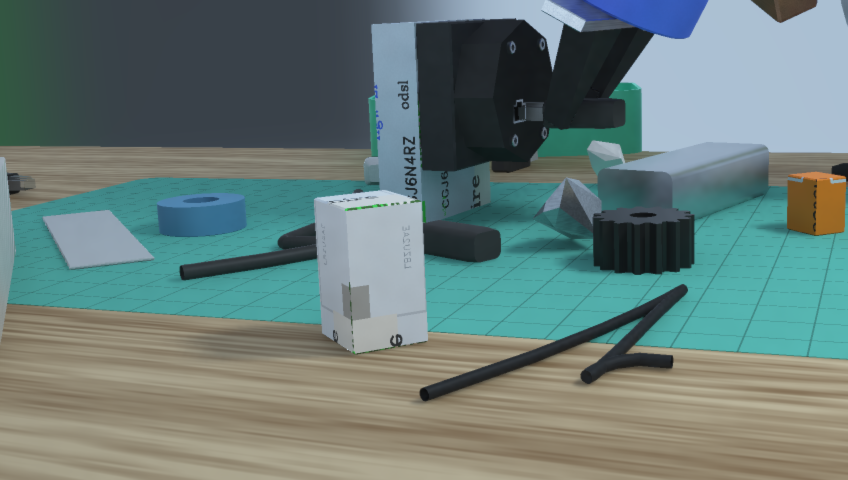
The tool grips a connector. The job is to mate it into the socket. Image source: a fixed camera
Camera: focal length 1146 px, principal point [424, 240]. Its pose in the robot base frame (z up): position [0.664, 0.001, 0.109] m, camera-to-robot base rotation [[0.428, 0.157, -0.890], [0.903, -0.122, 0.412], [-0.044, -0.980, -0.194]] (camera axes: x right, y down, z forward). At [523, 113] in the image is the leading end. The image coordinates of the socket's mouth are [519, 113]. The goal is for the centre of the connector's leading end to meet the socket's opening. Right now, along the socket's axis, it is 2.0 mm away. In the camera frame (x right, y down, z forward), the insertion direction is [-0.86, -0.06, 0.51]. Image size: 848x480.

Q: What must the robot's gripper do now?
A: It's lined up and straight, so guide it straight in.

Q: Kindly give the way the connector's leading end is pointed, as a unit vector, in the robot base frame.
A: [-0.83, -0.56, 0.00]

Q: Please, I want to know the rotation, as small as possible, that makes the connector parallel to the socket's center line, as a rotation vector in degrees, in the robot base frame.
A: [0, 0, 0]

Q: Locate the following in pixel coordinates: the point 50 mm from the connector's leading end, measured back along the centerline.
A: [614, 113]

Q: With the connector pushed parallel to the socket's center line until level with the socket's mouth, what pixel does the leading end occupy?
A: [519, 113]

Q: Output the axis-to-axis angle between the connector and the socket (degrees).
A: 0.2 degrees
